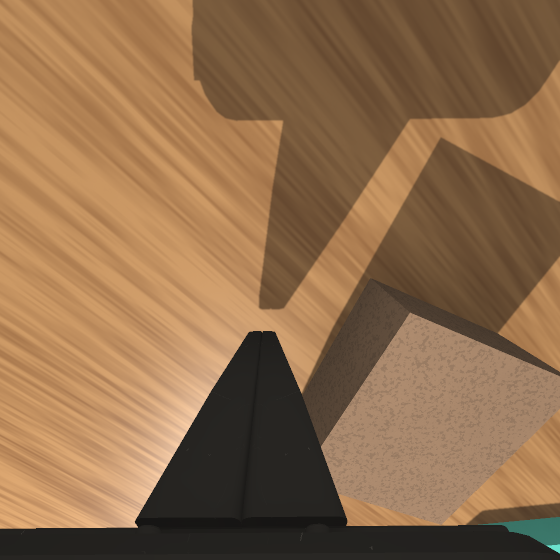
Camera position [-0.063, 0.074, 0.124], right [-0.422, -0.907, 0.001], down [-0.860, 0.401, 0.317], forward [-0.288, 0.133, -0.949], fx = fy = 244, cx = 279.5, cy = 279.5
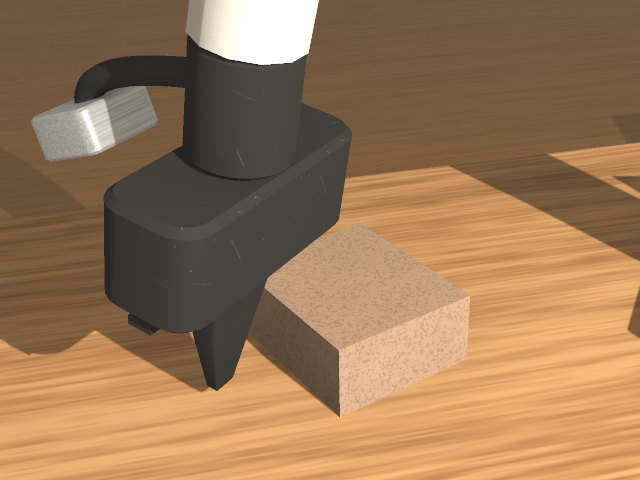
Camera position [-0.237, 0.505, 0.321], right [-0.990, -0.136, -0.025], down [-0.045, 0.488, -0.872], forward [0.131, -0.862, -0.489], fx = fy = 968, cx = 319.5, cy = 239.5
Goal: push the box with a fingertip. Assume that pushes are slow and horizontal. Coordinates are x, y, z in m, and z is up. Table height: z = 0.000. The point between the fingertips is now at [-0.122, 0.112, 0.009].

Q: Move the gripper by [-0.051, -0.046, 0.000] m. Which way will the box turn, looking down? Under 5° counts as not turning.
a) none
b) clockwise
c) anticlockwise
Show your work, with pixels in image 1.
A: The push goes from [262, 335] to [374, 376].
In image 1, it goes mostly right.
The center of mass is at [405, 401]. Projected to the push's height, it's at [396, 385].
The push's line passes through the center of mass.
Pushing right, through the center of mass, slides it with almost no turn.
Answer: a

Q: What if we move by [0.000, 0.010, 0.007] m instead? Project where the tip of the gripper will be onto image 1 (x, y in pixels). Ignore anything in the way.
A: [244, 349]

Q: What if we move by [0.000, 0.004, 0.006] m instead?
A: [255, 343]

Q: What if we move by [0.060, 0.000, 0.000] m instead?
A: [205, 232]
